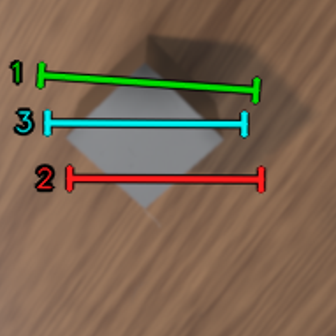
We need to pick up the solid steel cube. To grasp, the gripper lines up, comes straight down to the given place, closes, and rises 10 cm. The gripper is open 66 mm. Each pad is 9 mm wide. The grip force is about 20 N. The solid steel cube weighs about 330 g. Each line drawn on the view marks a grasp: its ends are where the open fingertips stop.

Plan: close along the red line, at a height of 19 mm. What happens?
It slips out as the fingers close.
